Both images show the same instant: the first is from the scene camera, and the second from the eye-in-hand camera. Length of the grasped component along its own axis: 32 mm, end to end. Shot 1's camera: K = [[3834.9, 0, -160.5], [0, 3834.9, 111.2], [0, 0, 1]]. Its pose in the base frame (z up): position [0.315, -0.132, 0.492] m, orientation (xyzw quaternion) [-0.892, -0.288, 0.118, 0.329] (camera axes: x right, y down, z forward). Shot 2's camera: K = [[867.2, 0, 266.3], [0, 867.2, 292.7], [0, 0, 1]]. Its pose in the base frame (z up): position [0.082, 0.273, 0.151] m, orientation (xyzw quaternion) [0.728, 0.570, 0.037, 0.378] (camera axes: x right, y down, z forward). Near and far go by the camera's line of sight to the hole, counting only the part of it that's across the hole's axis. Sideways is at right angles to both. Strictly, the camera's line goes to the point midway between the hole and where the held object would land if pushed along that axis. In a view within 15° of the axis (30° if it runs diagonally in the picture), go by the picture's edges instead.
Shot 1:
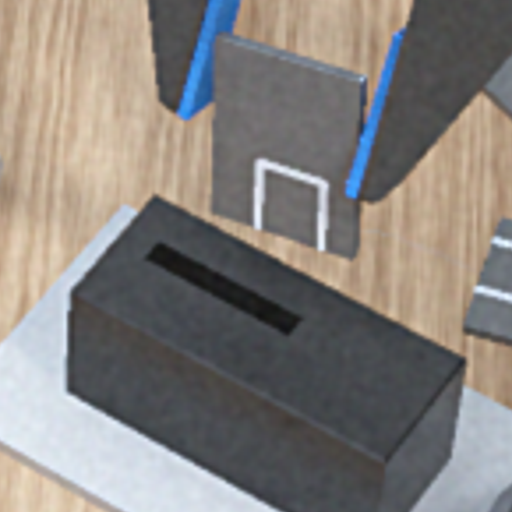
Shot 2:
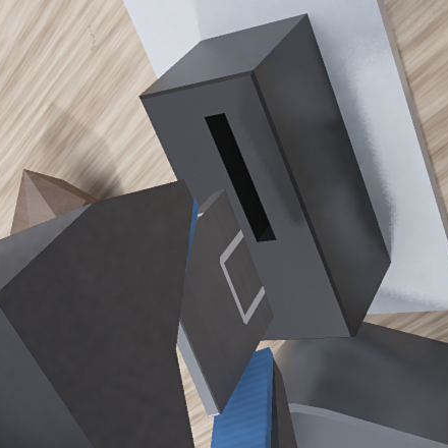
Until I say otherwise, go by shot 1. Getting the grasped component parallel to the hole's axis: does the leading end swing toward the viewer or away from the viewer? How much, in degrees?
away, 15°

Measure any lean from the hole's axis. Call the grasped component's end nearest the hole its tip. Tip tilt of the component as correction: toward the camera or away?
As correction, the tip should be tilted 15° away from the camera.

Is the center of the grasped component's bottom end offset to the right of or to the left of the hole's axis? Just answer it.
right

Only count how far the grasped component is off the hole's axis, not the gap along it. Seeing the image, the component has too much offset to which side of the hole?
The right

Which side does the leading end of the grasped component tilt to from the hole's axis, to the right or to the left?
right

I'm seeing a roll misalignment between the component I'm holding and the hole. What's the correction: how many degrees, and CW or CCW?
3° CW

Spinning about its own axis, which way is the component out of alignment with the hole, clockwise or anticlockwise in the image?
It's out anticlockwise.
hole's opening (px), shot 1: (223, 288)
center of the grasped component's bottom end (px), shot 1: (284, 234)
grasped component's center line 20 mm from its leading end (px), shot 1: (288, 123)
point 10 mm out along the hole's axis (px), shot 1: (226, 247)
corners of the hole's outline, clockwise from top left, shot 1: (158, 240), (303, 318), (288, 336), (143, 258)
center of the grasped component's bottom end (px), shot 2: (245, 255)
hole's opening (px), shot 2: (241, 180)
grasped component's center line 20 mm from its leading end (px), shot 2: (209, 306)
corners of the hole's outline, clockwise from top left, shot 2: (203, 117), (224, 112), (276, 240), (256, 242)
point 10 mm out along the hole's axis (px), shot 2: (218, 209)
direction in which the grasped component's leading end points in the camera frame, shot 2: [0.25, -0.42, 0.87]
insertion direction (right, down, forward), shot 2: [0.38, -0.59, 0.71]
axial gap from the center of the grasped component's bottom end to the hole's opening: 0.0139 m
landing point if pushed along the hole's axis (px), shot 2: (275, 212)
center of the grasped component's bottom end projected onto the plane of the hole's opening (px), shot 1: (277, 291)

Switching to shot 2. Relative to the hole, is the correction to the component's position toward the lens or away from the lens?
Toward the lens

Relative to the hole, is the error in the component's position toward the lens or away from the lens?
Away from the lens

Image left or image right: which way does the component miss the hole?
Image right

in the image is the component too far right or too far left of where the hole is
too far right
